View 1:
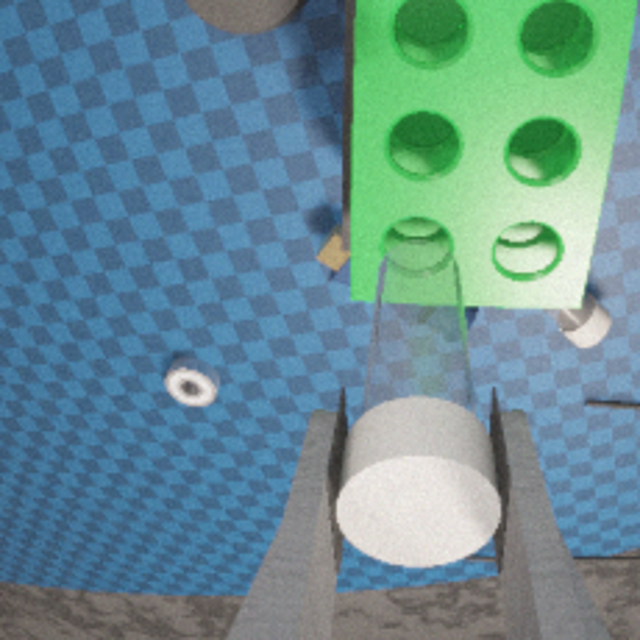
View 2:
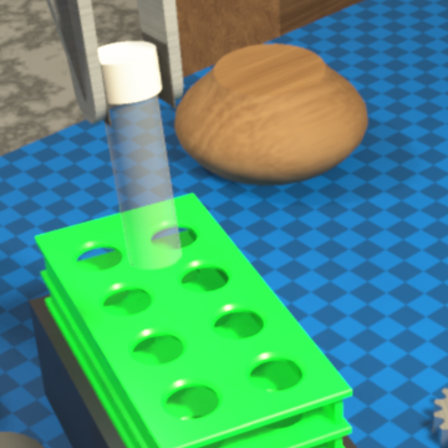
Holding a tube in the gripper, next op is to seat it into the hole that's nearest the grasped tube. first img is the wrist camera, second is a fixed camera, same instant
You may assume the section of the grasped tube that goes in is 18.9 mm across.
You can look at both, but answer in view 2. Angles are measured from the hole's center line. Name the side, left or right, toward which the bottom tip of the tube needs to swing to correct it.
left
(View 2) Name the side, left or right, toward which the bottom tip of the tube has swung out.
right
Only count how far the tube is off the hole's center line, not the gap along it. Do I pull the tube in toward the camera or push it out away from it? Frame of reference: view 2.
Push it out away from the camera, 9.8 mm.
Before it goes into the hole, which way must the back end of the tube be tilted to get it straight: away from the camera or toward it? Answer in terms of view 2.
The back end must be tilted 9° toward the camera.
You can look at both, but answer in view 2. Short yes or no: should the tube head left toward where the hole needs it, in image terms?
Yes
